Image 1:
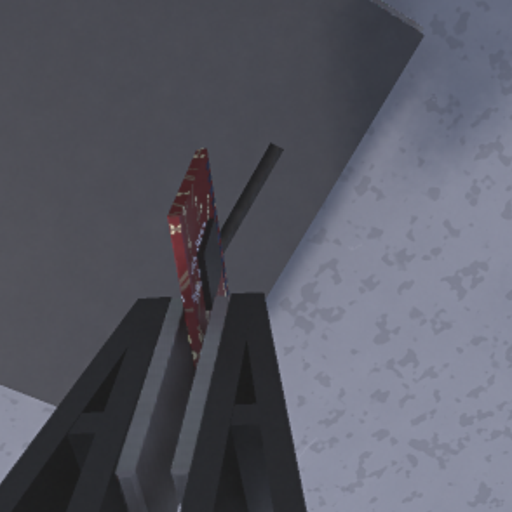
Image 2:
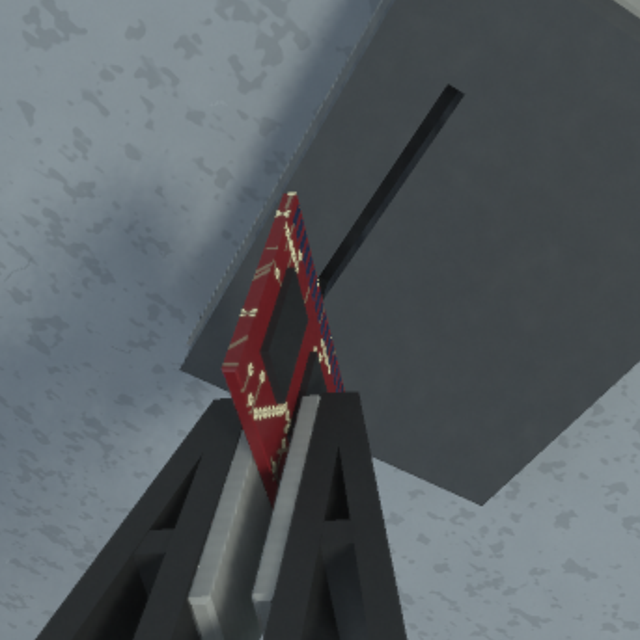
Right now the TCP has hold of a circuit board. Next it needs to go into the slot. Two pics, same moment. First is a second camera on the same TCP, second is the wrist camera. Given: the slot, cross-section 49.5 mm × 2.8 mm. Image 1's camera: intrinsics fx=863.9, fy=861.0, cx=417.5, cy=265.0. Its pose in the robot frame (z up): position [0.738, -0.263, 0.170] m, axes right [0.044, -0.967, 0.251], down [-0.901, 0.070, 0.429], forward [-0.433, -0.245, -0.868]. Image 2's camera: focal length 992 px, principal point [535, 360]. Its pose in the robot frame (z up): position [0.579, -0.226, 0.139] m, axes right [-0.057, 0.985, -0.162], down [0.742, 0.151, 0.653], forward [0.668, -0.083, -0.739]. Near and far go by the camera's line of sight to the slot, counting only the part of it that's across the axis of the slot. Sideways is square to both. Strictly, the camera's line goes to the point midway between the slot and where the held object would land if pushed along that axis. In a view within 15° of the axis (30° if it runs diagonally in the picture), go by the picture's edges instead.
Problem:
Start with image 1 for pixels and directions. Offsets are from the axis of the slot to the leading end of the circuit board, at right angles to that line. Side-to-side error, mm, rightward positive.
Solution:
2.0 mm
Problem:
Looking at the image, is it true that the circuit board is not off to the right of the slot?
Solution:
No
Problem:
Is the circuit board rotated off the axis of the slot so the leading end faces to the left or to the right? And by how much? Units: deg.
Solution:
right, 3°
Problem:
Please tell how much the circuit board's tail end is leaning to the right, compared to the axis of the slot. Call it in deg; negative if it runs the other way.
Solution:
-3
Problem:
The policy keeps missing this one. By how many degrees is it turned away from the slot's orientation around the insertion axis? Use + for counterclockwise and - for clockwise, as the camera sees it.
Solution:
35°
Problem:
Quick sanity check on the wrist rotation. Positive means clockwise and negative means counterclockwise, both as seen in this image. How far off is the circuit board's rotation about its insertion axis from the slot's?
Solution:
-35°
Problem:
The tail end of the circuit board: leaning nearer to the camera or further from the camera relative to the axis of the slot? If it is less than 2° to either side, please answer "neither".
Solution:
neither
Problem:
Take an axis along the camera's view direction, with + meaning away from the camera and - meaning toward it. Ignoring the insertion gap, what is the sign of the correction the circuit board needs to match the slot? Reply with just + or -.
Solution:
+
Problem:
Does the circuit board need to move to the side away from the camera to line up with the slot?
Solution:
Yes
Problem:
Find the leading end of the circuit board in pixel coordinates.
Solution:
[223, 288]
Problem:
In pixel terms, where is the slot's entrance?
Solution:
[215, 253]
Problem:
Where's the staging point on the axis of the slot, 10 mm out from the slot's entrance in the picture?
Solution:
[213, 273]
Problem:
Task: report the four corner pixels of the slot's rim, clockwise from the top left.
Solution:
[270, 142], [284, 149], [165, 355], [152, 349]
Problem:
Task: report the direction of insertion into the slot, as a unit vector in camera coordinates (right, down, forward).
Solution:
[-0.17, -0.39, 0.91]
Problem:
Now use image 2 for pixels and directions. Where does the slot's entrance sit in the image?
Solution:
[377, 205]
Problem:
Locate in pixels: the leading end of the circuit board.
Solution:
[325, 334]
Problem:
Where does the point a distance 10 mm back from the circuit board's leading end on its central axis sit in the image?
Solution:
[312, 385]
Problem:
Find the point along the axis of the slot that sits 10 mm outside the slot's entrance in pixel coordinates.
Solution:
[364, 244]
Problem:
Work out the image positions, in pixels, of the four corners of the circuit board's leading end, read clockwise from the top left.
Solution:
[284, 195], [297, 195], [358, 444], [348, 444]
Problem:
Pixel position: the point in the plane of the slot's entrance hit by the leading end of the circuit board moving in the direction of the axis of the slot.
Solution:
[362, 224]
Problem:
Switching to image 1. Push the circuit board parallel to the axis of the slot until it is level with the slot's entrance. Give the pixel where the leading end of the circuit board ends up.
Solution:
[228, 233]
